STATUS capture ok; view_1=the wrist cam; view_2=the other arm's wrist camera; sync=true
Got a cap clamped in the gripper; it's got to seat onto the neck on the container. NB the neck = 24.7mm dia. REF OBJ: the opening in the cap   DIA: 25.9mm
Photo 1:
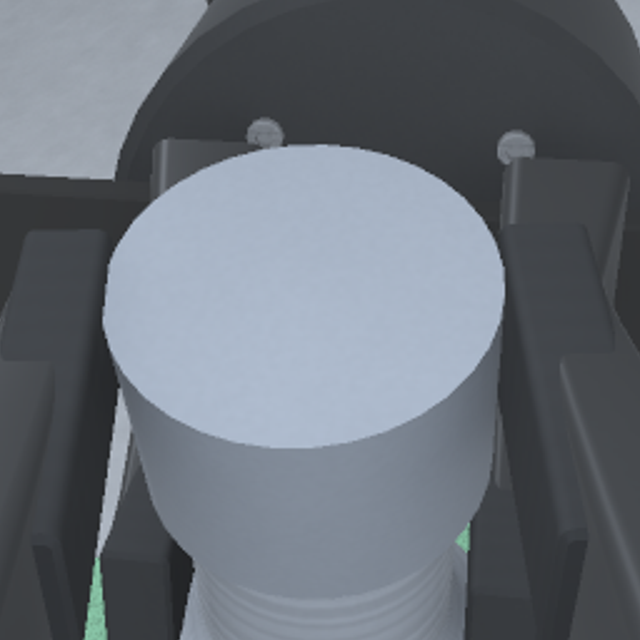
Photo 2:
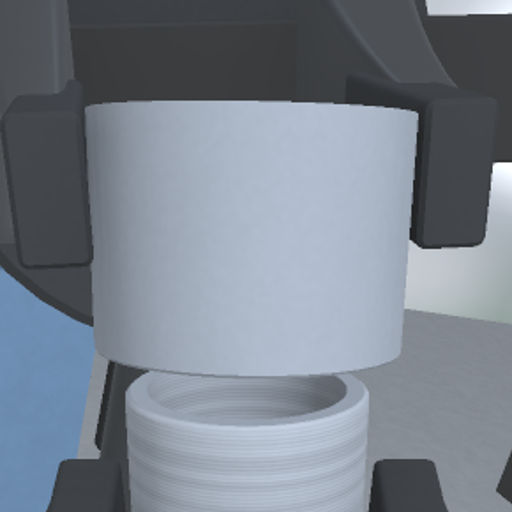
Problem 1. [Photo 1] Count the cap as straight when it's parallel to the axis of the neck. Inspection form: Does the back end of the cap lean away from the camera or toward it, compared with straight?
The back end leans 5° toward the camera.
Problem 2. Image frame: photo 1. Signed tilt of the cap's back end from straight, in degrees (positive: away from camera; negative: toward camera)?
-5°
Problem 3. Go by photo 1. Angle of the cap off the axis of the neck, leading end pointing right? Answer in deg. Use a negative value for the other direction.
2
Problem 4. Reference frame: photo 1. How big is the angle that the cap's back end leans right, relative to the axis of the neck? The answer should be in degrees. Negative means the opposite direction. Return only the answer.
-2
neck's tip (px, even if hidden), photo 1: (319, 471)
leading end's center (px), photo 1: (317, 445)
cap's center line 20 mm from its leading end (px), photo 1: (302, 295)
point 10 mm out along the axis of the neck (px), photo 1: (316, 397)
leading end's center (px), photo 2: (247, 348)
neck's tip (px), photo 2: (247, 387)
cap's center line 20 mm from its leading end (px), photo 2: (251, 130)
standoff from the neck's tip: 3.9 mm
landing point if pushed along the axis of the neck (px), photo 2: (247, 386)
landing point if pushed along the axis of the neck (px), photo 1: (318, 473)
